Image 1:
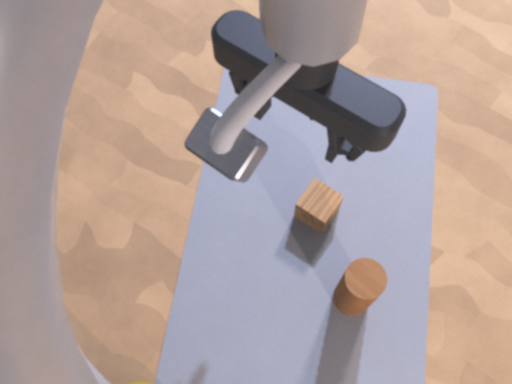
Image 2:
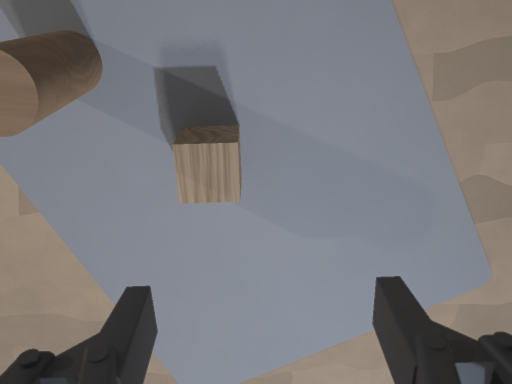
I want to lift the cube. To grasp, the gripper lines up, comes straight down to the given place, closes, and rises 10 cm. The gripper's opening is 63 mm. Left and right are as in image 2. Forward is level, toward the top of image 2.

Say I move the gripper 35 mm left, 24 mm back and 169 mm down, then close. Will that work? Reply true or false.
true

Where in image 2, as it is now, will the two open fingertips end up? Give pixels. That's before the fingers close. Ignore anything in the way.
[155, 173] and [251, 169]

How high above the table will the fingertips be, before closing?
8 mm
